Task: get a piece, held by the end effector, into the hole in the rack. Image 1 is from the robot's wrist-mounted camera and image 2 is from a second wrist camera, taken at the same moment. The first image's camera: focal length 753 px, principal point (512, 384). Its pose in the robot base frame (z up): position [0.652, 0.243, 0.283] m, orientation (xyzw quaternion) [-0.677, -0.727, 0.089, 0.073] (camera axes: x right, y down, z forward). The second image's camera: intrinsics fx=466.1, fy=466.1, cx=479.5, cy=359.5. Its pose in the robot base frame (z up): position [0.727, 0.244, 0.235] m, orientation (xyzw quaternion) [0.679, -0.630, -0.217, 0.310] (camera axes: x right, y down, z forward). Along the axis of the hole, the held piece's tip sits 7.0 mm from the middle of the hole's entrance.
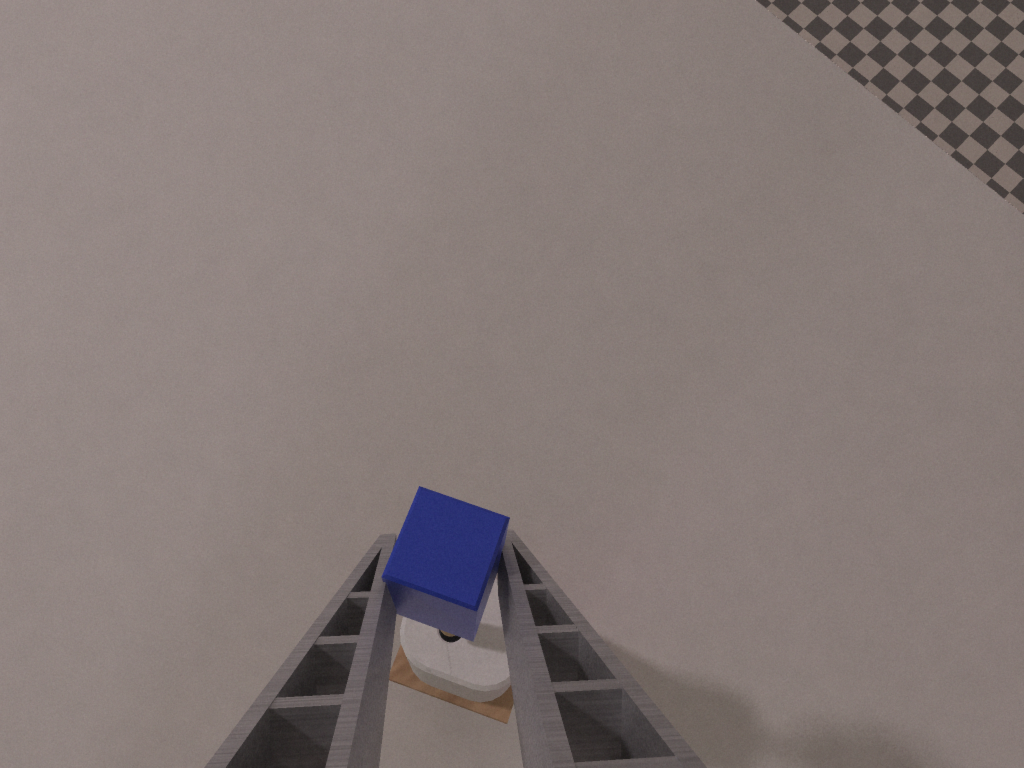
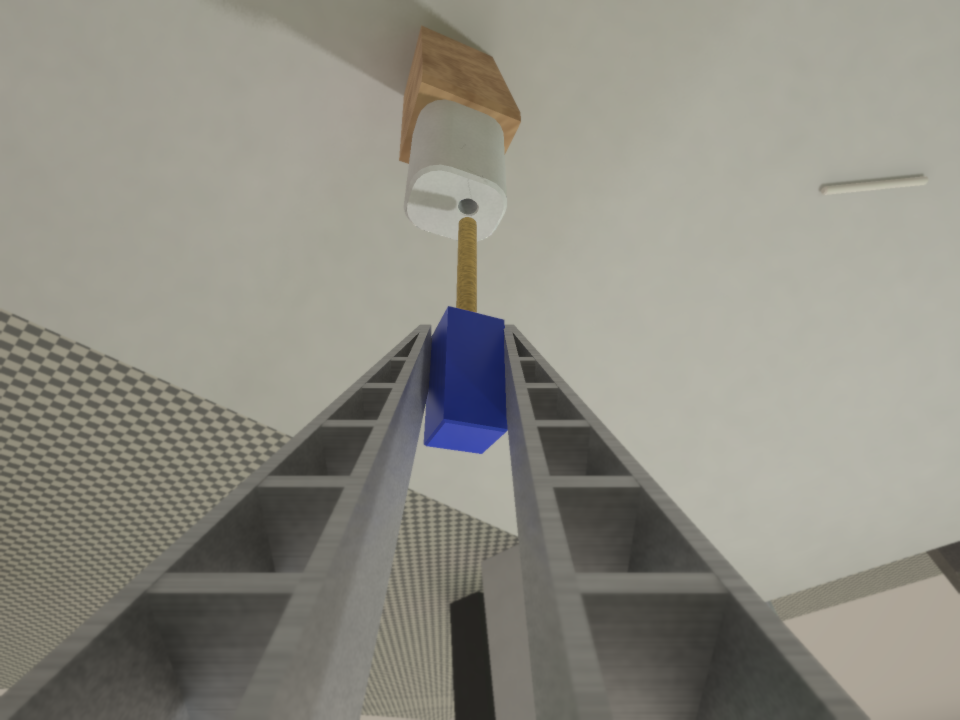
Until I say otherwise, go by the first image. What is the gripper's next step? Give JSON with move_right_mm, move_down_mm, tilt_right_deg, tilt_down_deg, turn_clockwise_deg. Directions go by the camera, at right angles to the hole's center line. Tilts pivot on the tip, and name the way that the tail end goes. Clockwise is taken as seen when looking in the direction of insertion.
{"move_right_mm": 0.0, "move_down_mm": -0.1, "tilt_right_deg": 0, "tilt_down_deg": 0, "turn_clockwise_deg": 0}
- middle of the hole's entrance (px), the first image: (451, 629)
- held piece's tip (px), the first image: (451, 623)
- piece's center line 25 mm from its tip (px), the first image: (449, 600)
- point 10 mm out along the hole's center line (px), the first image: (451, 621)
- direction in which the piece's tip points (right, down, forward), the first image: [-0.06, 0.45, 0.89]
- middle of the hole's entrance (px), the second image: (467, 207)
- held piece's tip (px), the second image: (467, 224)
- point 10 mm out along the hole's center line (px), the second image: (467, 232)
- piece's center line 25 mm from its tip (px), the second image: (466, 293)
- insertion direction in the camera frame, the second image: [0.00, -0.84, 0.54]
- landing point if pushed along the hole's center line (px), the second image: (467, 207)
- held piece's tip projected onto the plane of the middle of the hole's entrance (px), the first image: (451, 629)
